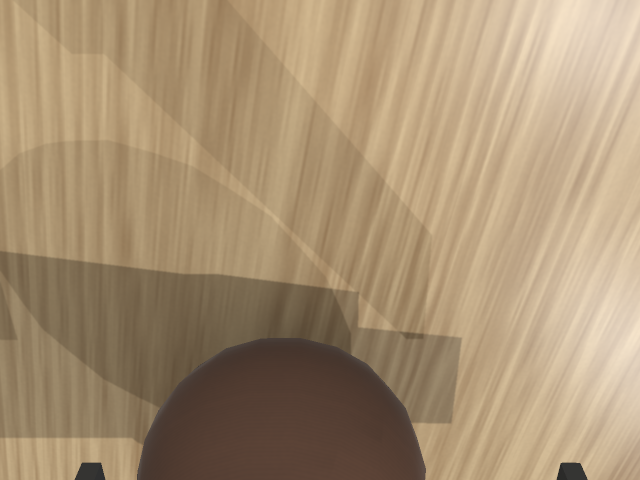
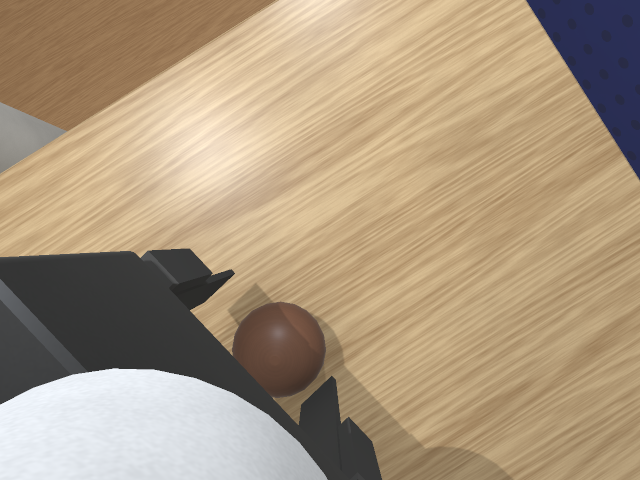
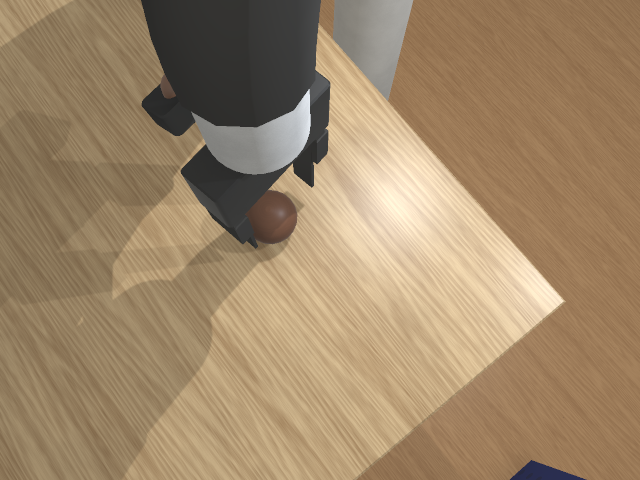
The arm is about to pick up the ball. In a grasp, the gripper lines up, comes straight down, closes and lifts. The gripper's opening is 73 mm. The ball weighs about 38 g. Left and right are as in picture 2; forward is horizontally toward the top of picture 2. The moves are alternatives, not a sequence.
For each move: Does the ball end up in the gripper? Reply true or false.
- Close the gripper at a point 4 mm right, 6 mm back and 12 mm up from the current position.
false
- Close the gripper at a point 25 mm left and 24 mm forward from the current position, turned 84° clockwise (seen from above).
false
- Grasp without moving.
true
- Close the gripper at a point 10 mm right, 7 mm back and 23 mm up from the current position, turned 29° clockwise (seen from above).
false
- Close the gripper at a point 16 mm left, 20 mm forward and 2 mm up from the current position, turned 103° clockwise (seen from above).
false
